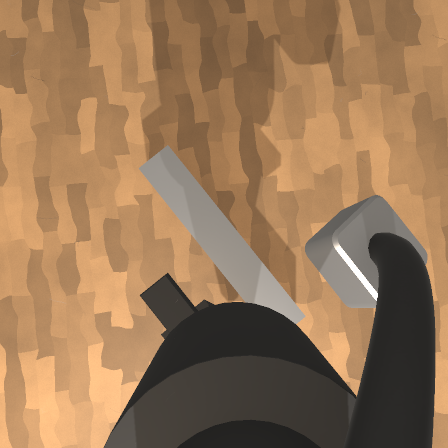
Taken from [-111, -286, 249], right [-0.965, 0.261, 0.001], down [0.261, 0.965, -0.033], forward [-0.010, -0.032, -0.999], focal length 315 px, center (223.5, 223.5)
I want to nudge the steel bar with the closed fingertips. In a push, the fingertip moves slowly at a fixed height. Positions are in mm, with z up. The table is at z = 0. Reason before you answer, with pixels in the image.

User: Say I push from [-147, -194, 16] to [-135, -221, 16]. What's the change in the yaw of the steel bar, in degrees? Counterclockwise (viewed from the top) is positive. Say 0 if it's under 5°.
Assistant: Center of mass: [221, 241]
Path: [304, 343] to [278, 312]
The line of the push goes through the center of mass.
That leaves almost no lever to turn it.
Answer: 0
